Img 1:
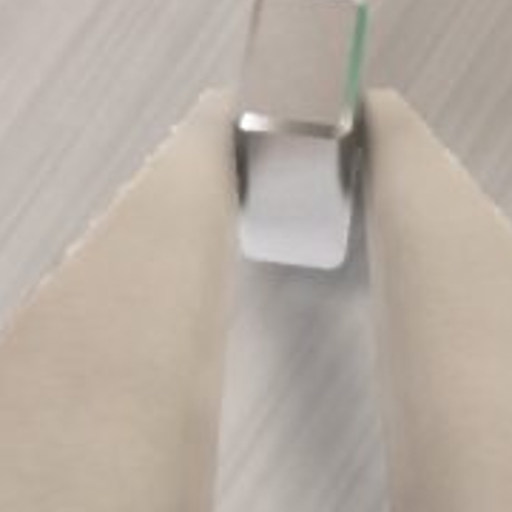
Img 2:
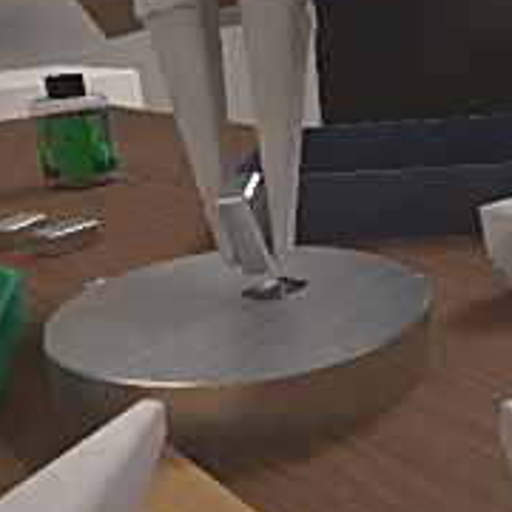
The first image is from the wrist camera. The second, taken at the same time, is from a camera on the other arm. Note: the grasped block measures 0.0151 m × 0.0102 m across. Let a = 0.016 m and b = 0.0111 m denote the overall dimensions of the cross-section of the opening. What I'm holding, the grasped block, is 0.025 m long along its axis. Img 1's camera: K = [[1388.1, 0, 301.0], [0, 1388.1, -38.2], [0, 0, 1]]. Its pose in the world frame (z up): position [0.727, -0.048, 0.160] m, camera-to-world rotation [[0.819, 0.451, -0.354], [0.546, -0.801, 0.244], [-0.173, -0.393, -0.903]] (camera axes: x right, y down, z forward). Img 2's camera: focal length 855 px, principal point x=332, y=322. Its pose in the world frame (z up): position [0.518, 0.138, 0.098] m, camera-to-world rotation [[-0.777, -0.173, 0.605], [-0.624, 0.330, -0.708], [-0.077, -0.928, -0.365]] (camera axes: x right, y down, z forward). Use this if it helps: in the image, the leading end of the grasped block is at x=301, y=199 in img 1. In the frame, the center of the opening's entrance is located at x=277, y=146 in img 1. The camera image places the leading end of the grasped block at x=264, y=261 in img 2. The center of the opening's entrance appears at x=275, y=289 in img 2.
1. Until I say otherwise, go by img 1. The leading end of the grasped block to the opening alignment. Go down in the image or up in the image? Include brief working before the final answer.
Tip at x=301, y=199, opening at x=277, y=146
Gap along the axis ≈ 6.2 mm
Pushed straight in, it lands at x=312, y=214
Its miss has a component of 69.5 px down in the image
Scale that way ≈ 9.25 px/mm
Offset = 69.5 / 9.25 = 7.5 mm
=> Up

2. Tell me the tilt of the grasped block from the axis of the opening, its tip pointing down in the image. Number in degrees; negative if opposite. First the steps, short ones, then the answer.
Tip at x=301, y=199
20 mm back along its center line: x=301, y=89
If it were straight, that would be at x=262, y=145
The difference has a component of 56.9 px up in the image
At about 10.87 px/mm, that's 56.9 / 10.87 = 5.2 mm
Its upper end leans asin(5.2 / 20) = 15° that way, so its tip points down in the image
=> +15

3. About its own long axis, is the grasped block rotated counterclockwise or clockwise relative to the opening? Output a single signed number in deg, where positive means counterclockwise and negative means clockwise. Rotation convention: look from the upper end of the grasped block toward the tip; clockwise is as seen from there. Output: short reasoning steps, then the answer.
Across its tip, its midline runs from x=260, y=194 to x=343, y=205
Matched to the opening, that would run from x=267, y=178 to x=336, y=221
So it's rolled about 27° counterclockwise
=> +27

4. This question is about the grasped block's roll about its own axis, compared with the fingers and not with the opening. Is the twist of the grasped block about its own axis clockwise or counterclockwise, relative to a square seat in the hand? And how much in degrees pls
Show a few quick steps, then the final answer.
Across its tip, its midline runs from x=260, y=194 to x=343, y=205
Square in the fingers, that would run from x=259, y=199 to x=343, y=199
So it's rolled about 8° clockwise
=> 8° clockwise

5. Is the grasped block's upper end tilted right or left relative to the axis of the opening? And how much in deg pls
10° right

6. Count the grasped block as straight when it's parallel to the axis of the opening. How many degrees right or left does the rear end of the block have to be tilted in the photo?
10° left.
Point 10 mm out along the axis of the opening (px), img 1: x=258, y=118
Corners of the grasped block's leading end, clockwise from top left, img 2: x=256, y=250, x=282, y=246, x=273, y=272, x=246, y=276
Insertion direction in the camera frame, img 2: [0.08, 0.93, 0.37]
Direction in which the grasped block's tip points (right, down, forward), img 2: [0.26, 0.78, 0.57]
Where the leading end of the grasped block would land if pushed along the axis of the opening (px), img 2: x=266, y=281
